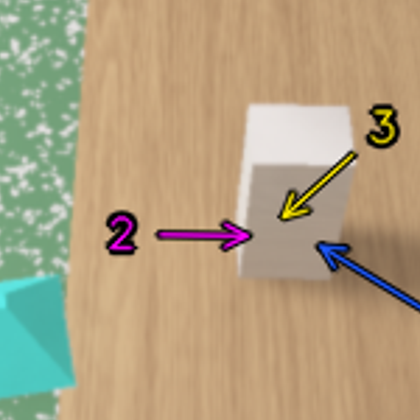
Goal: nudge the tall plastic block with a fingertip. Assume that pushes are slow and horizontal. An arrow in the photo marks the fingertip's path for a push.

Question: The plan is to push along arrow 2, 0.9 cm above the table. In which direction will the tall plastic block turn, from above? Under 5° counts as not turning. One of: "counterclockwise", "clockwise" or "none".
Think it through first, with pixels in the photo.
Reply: The push goes from (159, 234) to (247, 236).
In the photo, it goes mostly right.
The center of mass is at (291, 195). Projected to the push's height, it's at (284, 235).
The push's line passes through the center of mass.
Pushing right, through the center of mass, slides it with almost no turn.
Answer: none
